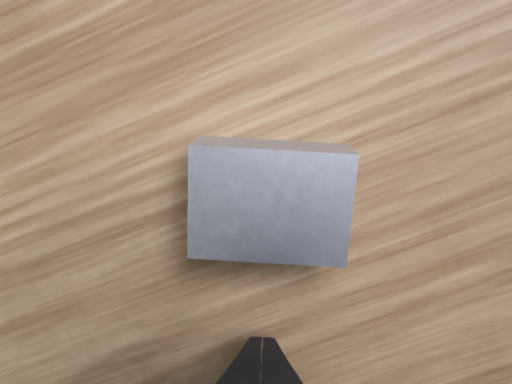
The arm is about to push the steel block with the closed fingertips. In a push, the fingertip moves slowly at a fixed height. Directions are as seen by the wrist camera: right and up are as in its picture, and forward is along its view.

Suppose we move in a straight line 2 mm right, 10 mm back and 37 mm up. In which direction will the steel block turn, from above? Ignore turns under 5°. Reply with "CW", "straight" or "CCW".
straight

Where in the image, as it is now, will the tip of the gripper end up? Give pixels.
(269, 215)

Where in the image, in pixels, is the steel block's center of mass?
(269, 199)
